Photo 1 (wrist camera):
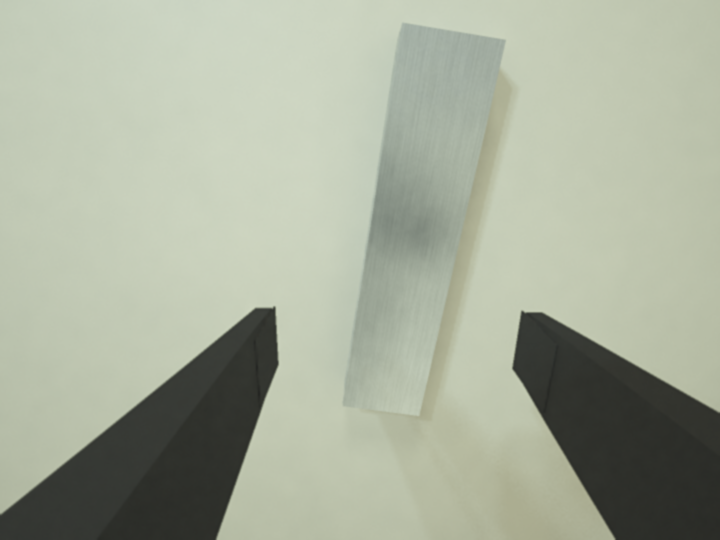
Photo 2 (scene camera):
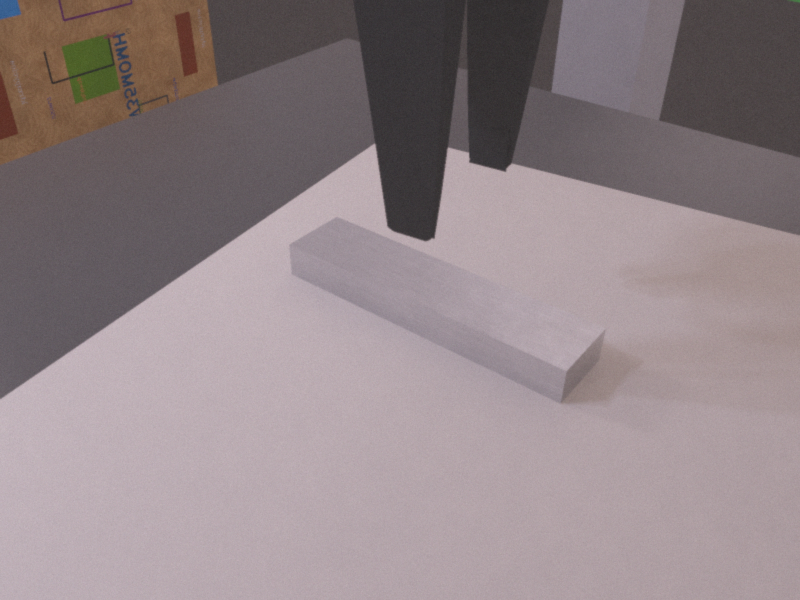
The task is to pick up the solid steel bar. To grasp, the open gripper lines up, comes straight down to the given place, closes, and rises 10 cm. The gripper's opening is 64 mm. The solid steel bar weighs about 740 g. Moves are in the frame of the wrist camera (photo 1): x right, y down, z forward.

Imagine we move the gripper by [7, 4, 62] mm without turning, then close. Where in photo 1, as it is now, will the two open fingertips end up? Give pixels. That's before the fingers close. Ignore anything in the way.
[325, 320] and [472, 322]

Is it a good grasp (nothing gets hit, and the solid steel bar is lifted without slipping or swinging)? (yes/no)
no
